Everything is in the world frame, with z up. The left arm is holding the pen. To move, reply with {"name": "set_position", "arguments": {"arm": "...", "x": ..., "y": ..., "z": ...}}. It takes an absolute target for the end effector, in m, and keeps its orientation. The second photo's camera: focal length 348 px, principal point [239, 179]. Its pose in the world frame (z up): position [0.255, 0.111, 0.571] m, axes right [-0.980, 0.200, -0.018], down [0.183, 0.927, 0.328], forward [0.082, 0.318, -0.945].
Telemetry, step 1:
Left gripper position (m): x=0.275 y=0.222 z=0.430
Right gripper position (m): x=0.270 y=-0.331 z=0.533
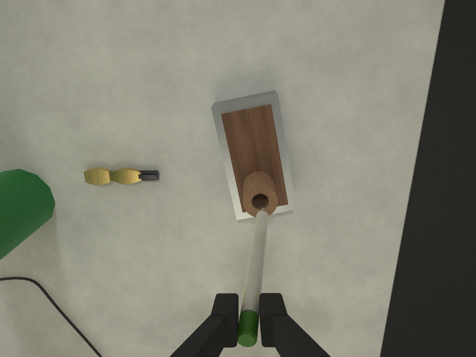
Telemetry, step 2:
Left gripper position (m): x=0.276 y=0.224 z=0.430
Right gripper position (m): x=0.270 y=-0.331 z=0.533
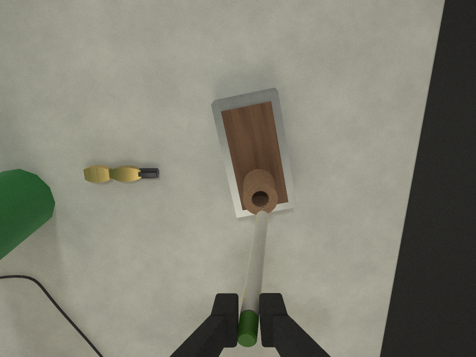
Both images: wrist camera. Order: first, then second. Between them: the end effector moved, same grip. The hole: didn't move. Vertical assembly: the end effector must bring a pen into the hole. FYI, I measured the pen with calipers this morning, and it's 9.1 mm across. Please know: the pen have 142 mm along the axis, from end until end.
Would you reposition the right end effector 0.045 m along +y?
{"name": "set_position", "arguments": {"arm": "right", "x": 0.270, "y": -0.286, "z": 0.533}}
